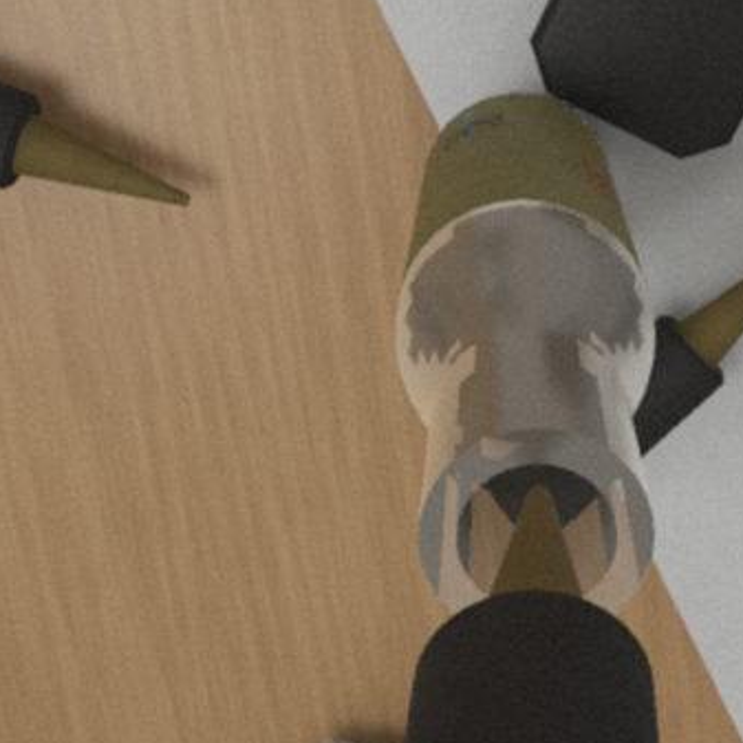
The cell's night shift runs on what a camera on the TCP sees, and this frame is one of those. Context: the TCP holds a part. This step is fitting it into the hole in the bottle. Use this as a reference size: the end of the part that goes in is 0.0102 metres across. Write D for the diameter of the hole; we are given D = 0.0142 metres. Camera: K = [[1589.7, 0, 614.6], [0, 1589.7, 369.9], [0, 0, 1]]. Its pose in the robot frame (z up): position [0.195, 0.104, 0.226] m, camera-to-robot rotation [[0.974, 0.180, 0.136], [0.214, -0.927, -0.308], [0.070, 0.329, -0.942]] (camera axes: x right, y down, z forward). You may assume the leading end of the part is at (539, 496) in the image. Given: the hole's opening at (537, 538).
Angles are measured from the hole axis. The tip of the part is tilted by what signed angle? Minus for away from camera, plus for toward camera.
+4°

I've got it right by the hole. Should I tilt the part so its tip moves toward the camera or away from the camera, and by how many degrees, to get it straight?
Tip away from the camera, 4°

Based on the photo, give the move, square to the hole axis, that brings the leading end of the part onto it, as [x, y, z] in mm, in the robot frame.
[1.0, -5.6, 0.0]

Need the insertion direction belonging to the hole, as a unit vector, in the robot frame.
[0.00, 0.00, -1.00]

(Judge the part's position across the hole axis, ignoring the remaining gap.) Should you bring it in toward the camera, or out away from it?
Out away from it

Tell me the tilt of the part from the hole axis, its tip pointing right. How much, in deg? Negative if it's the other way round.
+2

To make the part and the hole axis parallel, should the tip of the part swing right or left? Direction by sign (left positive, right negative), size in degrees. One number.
+2

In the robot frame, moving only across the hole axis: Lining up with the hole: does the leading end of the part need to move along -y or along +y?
-y
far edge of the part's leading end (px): (539, 507)
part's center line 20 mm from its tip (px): (535, 627)
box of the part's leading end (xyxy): [527, 486, 551, 507]
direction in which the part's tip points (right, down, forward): [-0.03, -0.40, 0.92]
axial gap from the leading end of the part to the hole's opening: 0.38 cm
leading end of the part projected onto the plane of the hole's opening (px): (538, 478)
